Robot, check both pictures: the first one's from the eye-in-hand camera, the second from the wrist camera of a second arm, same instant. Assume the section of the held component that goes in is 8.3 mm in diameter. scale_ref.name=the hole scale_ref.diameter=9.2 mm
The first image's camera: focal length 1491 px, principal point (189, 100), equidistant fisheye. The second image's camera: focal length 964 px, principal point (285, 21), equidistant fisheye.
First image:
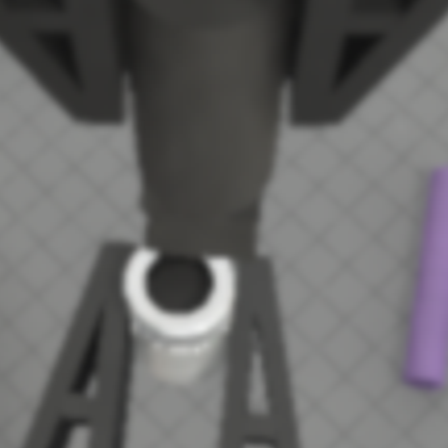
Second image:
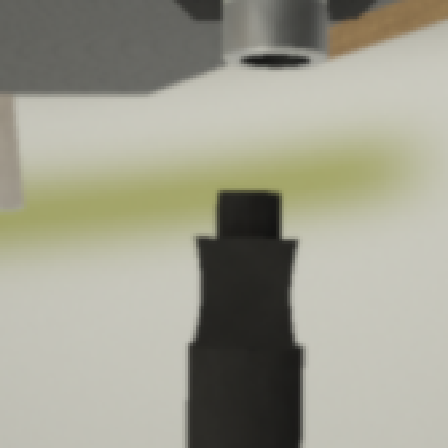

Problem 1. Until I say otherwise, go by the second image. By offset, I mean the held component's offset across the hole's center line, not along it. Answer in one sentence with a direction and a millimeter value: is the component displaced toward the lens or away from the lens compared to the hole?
It is displaced 2 mm away from the lens.
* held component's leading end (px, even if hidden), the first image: (205, 217)
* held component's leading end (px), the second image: (249, 192)
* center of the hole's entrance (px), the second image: (275, 61)
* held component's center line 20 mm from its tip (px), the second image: (246, 348)
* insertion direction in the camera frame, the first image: [0.02, 0.44, 0.90]
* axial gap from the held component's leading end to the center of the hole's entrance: 17 mm

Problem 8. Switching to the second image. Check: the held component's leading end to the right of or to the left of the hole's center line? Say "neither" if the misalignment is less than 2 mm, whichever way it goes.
left

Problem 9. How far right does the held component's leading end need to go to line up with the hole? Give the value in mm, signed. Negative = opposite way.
3
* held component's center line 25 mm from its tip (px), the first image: (206, 131)
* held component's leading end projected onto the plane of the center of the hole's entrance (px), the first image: (207, 267)
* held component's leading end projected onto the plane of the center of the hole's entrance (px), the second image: (249, 64)
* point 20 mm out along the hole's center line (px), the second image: (275, 217)
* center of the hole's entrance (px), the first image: (179, 281)

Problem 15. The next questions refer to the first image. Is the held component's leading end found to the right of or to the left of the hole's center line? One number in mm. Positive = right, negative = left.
4

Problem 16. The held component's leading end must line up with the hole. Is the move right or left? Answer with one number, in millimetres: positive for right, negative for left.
-4

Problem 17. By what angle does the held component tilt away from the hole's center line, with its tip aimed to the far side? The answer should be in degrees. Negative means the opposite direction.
2
